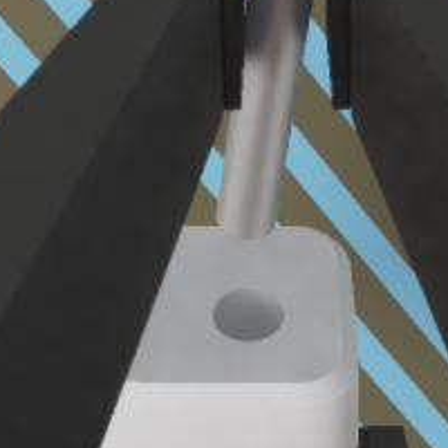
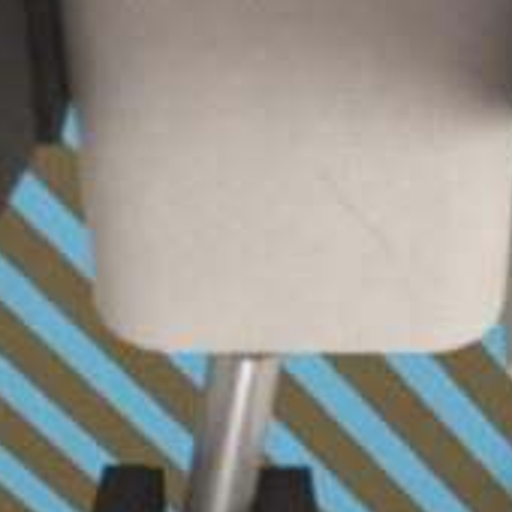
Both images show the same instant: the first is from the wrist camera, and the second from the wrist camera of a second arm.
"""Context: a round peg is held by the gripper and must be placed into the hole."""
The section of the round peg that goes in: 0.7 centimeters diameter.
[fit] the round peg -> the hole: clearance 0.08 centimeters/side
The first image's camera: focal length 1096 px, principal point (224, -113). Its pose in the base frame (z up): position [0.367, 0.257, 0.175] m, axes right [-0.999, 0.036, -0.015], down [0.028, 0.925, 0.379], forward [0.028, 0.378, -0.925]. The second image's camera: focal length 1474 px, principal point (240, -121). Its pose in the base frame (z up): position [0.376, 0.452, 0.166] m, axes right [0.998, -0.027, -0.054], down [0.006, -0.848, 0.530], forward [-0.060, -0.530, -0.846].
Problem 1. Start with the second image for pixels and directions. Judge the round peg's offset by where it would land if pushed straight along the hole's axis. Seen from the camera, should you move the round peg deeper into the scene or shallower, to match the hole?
Shallower

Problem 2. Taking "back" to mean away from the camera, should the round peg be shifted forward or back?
forward

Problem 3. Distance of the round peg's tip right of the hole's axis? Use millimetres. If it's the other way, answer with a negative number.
0.2

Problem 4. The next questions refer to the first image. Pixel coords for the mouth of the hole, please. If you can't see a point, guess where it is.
(248, 314)

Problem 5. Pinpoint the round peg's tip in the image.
(245, 219)

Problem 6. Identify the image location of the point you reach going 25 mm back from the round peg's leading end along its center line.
(274, 36)

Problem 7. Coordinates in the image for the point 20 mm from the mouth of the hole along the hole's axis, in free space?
(243, 176)

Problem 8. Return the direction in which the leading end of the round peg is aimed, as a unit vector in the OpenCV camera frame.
[-0.12, 0.91, 0.40]

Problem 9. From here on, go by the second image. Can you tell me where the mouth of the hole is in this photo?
(245, 257)

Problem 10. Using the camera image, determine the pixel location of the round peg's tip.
(249, 331)

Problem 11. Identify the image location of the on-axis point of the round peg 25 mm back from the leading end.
(217, 498)

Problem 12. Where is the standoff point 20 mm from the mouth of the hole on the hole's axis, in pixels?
(250, 406)

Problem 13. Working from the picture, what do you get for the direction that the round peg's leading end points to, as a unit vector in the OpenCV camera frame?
[0.13, -0.85, -0.52]

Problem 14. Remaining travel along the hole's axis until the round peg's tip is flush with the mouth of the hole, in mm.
12.2 mm

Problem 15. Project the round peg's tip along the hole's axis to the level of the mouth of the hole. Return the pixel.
(246, 238)

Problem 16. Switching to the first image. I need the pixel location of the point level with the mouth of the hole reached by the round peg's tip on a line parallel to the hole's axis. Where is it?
(248, 300)

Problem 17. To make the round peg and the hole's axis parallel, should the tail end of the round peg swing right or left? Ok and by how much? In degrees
left, 9°

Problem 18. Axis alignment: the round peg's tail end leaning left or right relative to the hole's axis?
right

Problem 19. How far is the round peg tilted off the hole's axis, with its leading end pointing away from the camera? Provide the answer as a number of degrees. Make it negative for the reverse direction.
1
